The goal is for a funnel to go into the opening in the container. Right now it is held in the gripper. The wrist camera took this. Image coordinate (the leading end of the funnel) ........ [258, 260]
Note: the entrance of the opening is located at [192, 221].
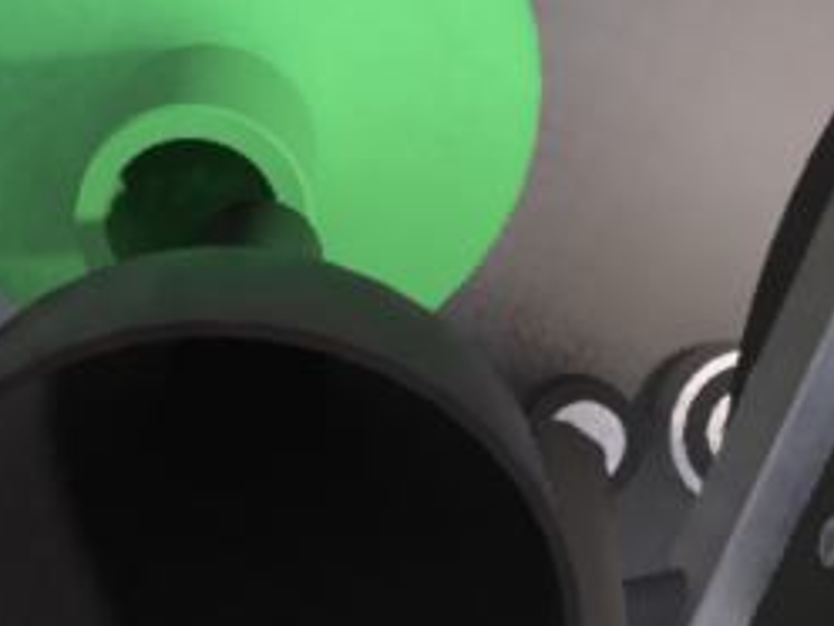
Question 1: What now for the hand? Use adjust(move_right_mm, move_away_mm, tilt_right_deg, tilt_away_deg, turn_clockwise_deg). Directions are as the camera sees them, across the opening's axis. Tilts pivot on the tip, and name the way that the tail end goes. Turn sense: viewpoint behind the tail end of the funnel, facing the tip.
adjust(-5.7, -2.0, 0, 2, 0)
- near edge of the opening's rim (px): [206, 139]
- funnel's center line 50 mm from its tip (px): [227, 581]
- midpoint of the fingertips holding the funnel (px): [250, 435]
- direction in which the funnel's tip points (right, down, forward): [-0.02, -0.34, 0.94]
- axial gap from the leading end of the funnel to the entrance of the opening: 0.7 mm
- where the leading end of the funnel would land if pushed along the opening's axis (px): [258, 256]
